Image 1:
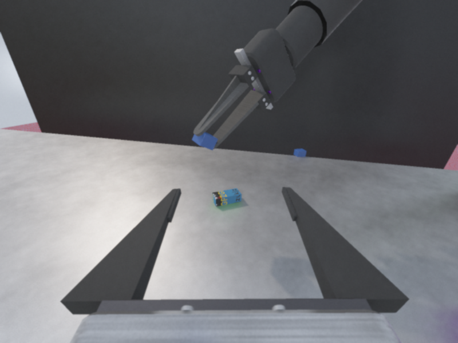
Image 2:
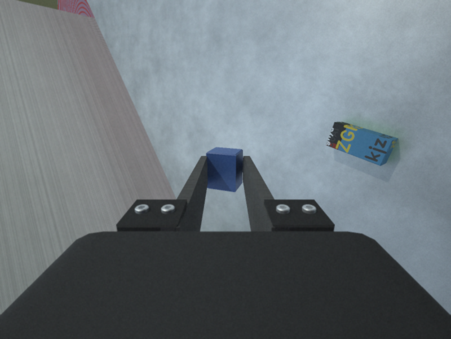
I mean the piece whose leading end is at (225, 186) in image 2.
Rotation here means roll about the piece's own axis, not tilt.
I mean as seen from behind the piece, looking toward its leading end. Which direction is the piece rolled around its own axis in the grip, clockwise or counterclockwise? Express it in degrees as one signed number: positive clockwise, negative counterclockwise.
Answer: +20
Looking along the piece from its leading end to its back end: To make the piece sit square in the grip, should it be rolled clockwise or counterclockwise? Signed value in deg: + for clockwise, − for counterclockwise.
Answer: +20
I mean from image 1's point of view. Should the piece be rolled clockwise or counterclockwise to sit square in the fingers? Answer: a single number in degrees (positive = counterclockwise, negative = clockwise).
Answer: -20
